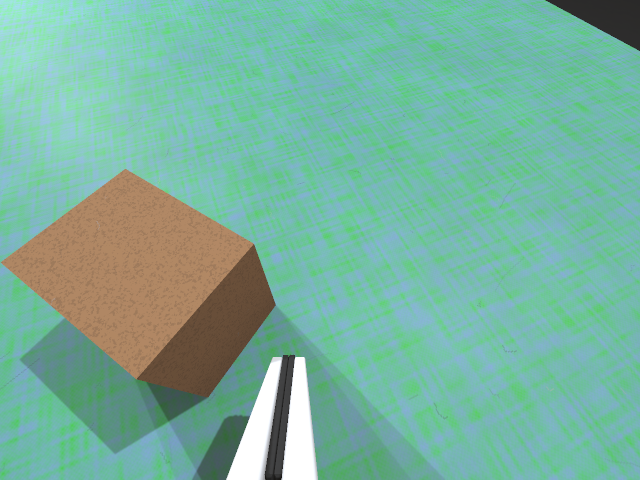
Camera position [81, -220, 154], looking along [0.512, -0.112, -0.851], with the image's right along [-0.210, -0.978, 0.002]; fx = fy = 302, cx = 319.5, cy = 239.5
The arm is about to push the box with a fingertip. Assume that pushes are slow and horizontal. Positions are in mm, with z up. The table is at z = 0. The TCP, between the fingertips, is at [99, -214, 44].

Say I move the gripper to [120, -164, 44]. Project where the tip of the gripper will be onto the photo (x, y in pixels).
[142, 339]

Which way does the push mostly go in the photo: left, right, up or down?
left

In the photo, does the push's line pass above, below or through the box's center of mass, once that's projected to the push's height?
Below it

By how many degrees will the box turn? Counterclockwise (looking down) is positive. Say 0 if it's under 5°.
-25
